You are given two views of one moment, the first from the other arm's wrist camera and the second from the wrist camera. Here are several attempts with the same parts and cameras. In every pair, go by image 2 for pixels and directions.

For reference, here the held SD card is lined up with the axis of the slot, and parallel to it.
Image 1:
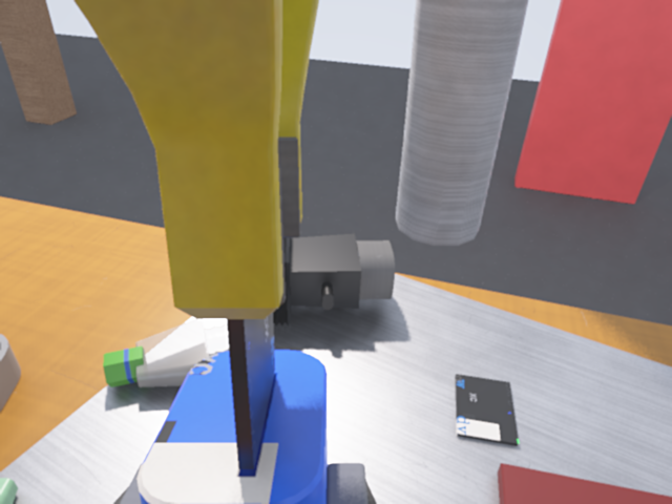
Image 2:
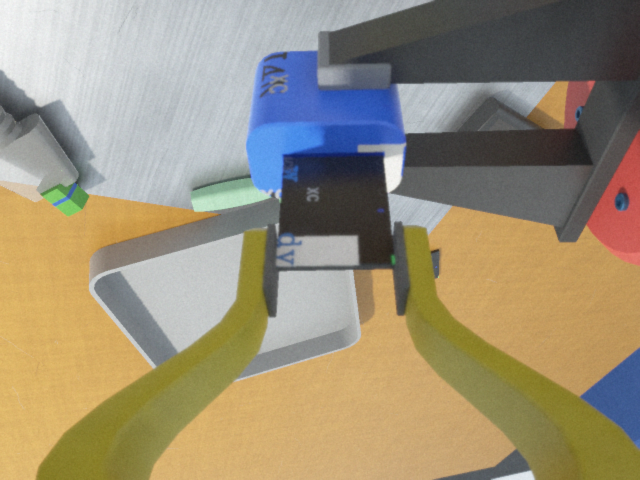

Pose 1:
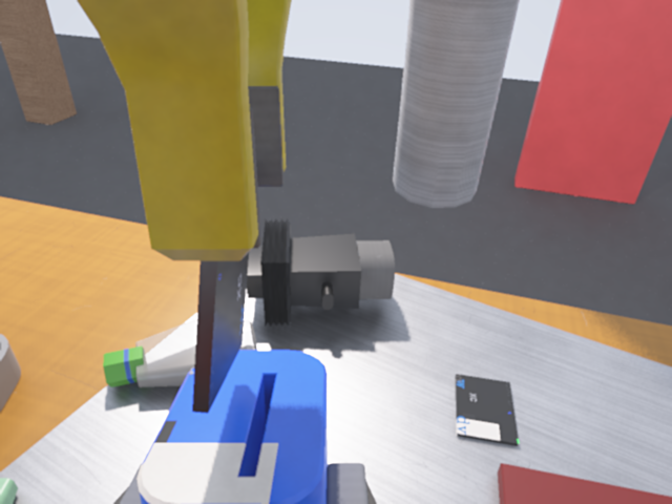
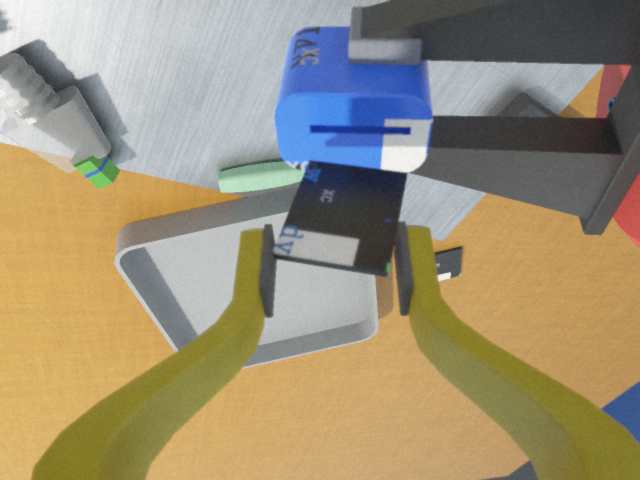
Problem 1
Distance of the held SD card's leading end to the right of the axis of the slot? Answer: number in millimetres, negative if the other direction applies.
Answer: -0.1
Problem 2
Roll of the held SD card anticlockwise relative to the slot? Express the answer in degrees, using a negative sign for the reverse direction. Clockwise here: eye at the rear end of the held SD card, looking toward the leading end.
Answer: 0
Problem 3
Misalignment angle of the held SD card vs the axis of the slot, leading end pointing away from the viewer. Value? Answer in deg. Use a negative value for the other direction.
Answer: +6
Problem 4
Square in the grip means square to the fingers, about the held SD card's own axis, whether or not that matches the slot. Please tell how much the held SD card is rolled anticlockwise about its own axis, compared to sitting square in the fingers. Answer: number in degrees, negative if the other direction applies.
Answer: -1
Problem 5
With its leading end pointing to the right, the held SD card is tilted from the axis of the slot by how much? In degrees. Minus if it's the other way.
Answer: +9
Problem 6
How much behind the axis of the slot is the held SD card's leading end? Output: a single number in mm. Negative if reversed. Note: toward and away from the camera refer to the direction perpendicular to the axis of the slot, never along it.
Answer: +5.5
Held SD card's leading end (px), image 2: (357, 168)
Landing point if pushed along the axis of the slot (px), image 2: (358, 147)
